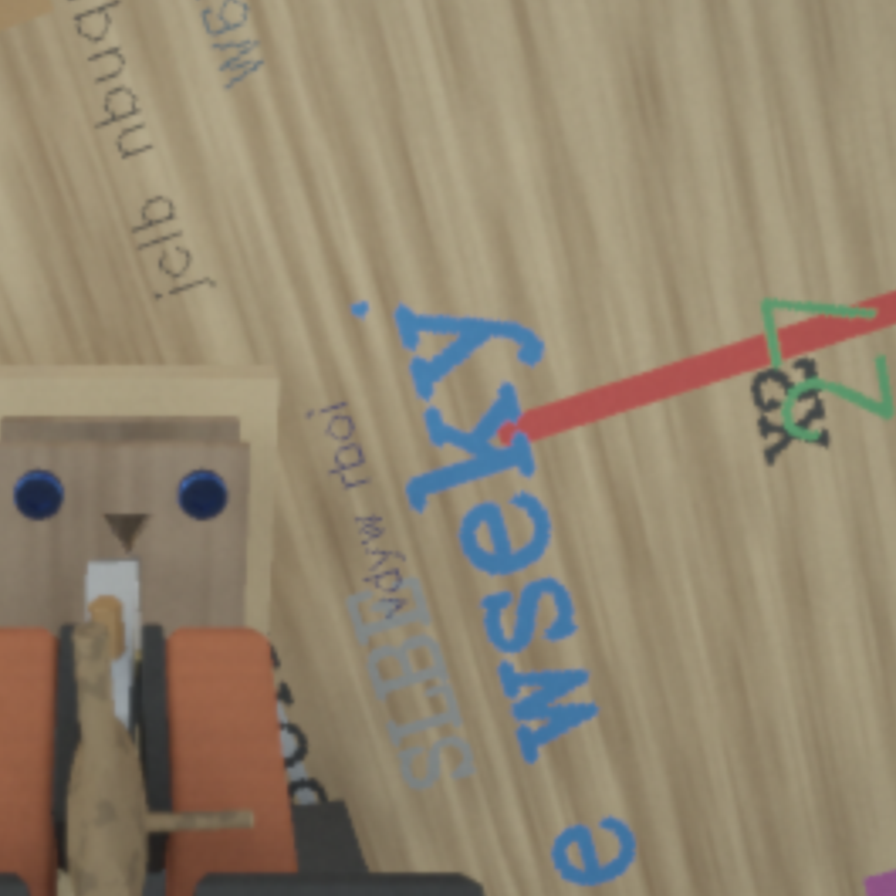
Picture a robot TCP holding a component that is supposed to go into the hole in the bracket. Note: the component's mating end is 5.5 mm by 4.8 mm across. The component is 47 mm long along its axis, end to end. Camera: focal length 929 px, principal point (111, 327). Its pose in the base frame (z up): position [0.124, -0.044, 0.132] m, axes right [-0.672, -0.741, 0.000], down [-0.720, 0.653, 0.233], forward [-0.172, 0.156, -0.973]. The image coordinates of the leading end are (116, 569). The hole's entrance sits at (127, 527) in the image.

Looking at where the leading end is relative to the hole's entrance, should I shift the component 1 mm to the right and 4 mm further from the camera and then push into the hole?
Not yet. That move goes the wrong way. Turn the component 4° clockwise, as seen from its tail end. Move the component 1 mm to the right and 4 mm nearer to the camera. Then push it straight in.

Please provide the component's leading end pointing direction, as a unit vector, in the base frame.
[-0.02, -0.01, -1.00]

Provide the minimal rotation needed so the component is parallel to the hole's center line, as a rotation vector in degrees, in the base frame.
[0, -1, 0]

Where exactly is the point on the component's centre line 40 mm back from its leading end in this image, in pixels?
(107, 830)

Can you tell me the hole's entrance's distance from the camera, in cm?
11.2 cm

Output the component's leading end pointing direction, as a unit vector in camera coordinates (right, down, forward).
[0.02, -0.22, 0.98]

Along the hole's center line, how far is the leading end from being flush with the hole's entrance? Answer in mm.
3 mm

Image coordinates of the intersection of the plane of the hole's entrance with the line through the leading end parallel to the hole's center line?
(116, 556)
